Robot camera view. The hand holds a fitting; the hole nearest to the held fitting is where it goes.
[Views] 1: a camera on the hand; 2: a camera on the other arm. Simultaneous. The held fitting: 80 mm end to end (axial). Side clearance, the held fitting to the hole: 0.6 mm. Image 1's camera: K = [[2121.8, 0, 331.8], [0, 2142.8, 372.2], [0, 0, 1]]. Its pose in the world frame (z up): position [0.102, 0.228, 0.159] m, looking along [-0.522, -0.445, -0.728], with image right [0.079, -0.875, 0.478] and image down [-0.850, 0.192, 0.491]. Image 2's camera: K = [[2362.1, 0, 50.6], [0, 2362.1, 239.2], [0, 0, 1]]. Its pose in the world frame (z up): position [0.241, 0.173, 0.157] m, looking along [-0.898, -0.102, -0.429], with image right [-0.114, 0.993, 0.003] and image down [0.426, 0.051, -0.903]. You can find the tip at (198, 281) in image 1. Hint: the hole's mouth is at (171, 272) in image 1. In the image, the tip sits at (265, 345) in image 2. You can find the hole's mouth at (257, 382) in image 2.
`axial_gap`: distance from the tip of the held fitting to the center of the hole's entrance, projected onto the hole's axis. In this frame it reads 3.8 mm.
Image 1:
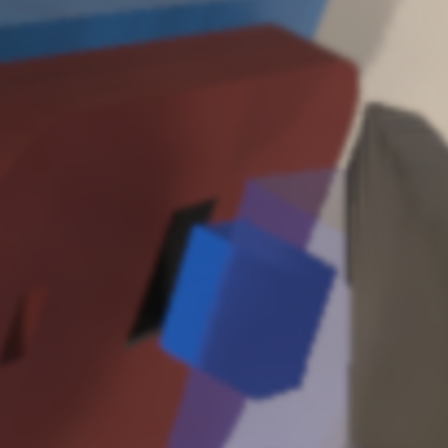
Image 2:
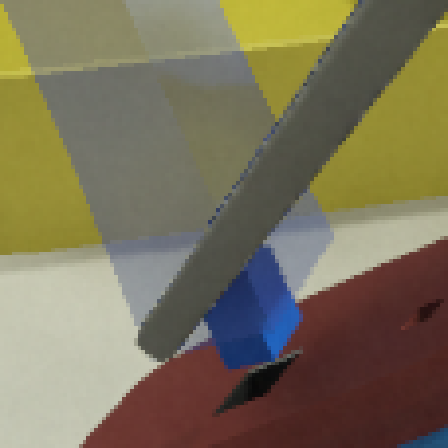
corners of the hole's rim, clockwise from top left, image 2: (249, 370), (300, 349), (265, 393), (213, 414)

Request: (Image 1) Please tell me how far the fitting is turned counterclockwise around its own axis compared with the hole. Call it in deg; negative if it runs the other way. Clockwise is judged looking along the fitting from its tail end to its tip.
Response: 1

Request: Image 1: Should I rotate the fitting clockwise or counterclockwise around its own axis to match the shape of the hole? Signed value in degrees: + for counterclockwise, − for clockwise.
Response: -1

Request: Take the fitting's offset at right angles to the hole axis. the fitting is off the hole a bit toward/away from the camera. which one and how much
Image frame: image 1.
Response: toward, 4.7 mm

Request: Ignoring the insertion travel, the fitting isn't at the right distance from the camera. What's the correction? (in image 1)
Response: Move it farther from the camera.

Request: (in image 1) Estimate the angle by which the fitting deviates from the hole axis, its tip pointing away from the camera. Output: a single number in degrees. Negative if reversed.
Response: 10

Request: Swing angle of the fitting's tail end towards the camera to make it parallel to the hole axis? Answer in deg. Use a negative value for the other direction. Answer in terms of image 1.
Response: -10
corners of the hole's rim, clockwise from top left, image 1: (174, 213), (216, 200), (169, 327), (126, 345)
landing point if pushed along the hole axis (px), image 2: (284, 376)
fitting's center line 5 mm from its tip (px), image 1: (255, 312)
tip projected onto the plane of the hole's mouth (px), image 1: (152, 256)
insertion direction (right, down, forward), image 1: [-0.85, -0.45, 0.27]
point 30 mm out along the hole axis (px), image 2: (107, 130)

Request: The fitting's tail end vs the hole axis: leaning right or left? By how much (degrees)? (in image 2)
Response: 6 deg right
